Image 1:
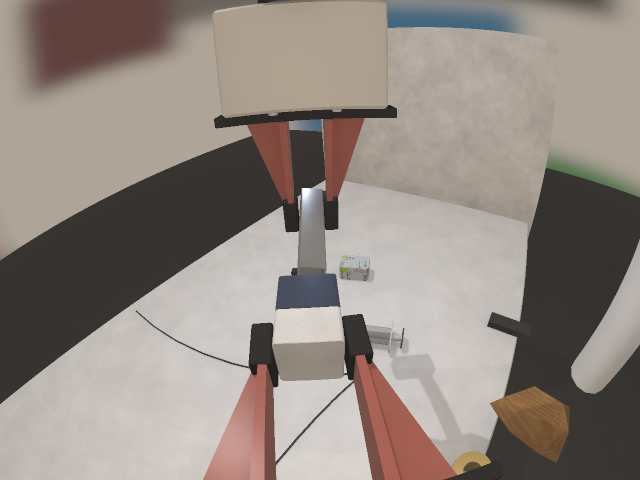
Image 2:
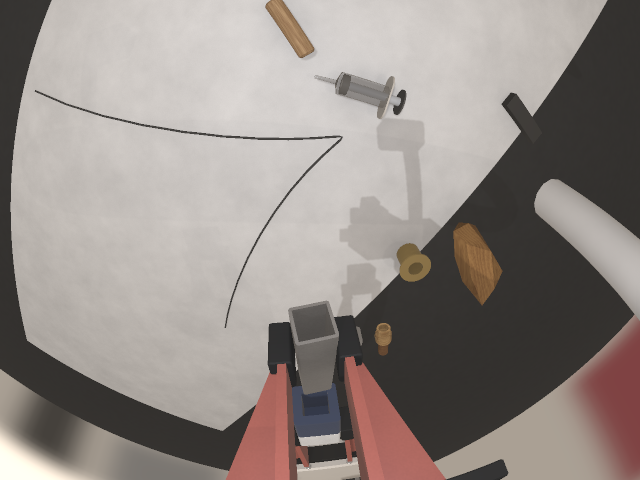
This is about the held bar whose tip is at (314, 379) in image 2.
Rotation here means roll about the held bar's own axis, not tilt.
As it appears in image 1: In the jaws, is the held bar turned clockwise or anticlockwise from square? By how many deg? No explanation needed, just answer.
Clockwise, 8°

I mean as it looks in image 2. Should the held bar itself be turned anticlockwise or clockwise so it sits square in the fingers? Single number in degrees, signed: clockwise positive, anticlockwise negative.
+8

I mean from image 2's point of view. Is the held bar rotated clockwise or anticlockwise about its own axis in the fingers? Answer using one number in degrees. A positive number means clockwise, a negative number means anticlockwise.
-8

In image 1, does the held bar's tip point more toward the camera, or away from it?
Toward
